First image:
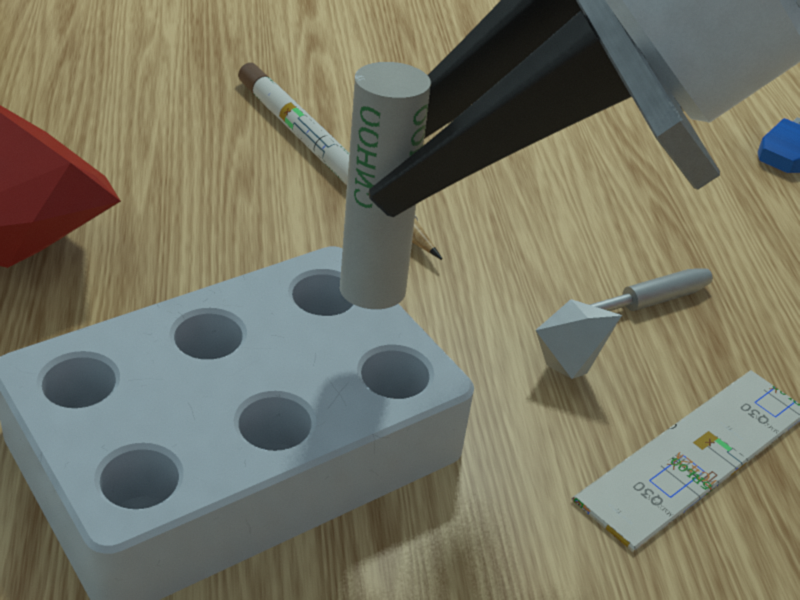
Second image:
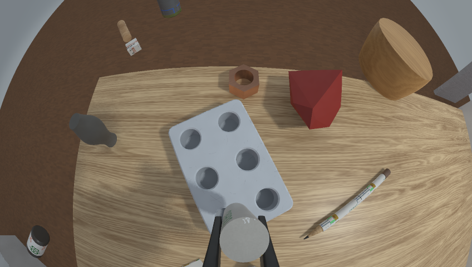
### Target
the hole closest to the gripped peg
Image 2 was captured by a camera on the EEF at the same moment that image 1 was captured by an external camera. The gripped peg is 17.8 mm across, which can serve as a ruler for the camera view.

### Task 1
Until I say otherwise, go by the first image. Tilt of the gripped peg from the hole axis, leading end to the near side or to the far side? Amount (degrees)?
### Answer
near side, 3 deg
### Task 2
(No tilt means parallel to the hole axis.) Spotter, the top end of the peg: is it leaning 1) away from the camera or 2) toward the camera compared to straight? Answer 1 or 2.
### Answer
1
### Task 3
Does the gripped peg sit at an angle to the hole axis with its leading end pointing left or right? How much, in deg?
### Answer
0 deg
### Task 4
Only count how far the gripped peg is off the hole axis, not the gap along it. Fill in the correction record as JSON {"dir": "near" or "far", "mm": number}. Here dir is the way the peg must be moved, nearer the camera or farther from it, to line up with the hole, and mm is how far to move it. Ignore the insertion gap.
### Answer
{"dir": "near", "mm": 7.1}
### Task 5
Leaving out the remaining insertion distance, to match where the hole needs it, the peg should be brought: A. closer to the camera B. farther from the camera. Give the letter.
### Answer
A
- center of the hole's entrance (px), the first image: [395, 371]
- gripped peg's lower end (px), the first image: [373, 288]
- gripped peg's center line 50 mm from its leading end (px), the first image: [388, 124]
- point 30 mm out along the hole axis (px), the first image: [406, 288]
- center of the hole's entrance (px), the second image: [225, 219]
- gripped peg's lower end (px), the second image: [236, 215]
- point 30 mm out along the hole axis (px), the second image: [222, 226]
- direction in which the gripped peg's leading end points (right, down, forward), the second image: [-0.05, 0.30, 0.95]
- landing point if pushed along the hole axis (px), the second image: [236, 211]
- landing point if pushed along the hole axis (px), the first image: [366, 350]
